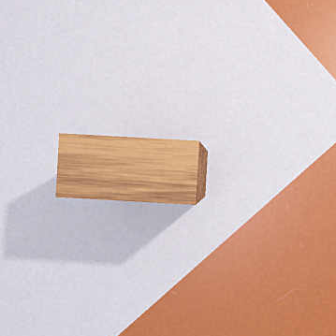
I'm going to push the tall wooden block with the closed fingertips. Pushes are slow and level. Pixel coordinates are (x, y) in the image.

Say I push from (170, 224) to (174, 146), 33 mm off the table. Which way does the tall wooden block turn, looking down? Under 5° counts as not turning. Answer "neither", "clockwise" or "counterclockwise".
counterclockwise
